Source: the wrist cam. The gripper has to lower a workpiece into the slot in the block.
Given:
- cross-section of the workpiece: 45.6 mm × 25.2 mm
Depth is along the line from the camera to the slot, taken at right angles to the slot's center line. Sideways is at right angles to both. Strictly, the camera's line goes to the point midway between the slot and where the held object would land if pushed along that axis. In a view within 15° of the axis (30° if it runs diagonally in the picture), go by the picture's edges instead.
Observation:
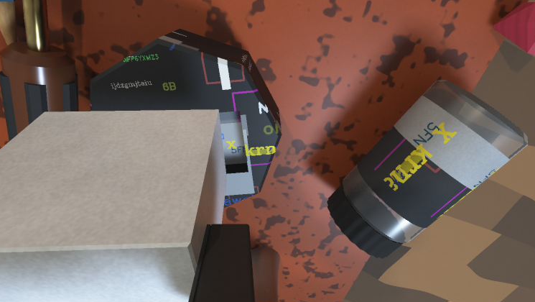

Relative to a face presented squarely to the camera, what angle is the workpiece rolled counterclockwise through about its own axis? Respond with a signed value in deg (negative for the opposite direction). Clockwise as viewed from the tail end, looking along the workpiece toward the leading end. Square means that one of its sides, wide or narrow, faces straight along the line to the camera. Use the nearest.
34
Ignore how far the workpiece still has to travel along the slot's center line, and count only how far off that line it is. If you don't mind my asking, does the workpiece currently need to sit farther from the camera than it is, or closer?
farther
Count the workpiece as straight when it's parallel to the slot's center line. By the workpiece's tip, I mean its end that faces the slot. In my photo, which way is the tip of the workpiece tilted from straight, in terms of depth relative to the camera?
Toward the camera
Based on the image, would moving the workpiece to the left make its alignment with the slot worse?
Yes
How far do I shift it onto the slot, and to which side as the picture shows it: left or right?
11.3 mm to the right
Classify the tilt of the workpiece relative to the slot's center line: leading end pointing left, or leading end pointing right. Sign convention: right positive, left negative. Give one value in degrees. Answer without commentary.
-6
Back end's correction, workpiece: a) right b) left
b
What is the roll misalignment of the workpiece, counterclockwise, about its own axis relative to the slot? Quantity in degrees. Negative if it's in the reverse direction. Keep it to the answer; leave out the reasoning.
-5
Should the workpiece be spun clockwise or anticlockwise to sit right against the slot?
anticlockwise
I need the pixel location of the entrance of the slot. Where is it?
(185, 148)
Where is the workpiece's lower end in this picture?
(145, 148)
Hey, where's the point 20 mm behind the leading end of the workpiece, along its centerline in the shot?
(120, 197)
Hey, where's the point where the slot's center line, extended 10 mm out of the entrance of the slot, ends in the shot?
(179, 160)
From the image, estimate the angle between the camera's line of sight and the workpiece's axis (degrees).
41
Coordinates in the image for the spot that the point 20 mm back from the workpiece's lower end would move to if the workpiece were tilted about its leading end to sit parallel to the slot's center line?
(114, 188)
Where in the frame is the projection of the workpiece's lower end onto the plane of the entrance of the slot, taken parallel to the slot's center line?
(173, 111)
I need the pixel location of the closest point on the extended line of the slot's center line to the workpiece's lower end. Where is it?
(164, 191)
